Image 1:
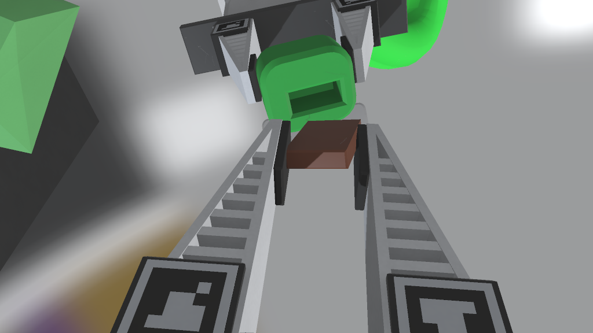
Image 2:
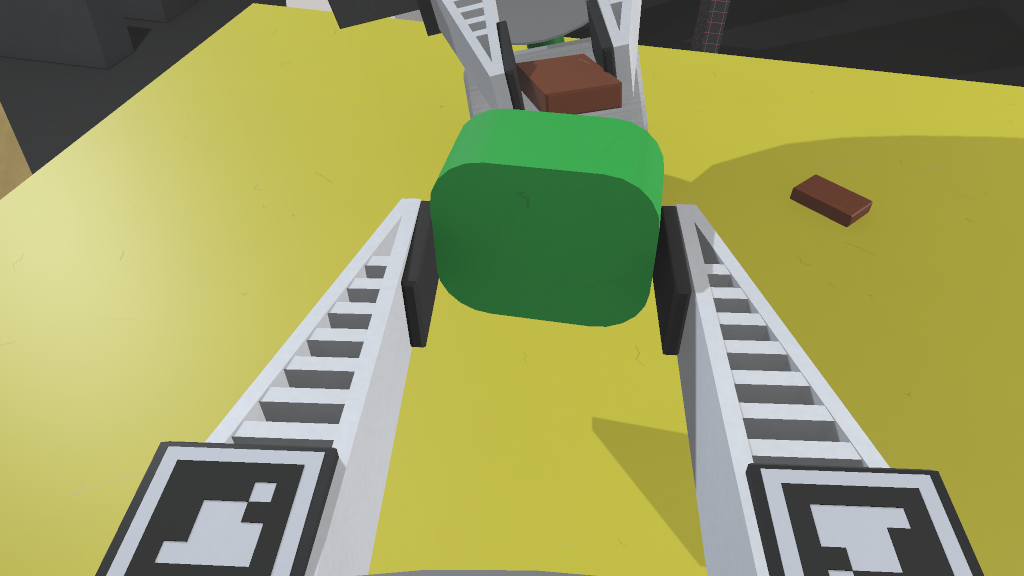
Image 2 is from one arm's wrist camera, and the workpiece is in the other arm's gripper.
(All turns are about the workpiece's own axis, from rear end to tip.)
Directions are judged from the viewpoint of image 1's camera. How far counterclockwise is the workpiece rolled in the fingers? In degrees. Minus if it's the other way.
8.7

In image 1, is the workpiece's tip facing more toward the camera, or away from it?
away

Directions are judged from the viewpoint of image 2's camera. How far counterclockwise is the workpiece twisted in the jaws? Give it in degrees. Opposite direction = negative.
-8.7

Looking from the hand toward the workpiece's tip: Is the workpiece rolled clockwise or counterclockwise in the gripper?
counterclockwise

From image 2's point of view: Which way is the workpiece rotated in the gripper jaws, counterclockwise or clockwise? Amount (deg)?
8.7 degrees clockwise
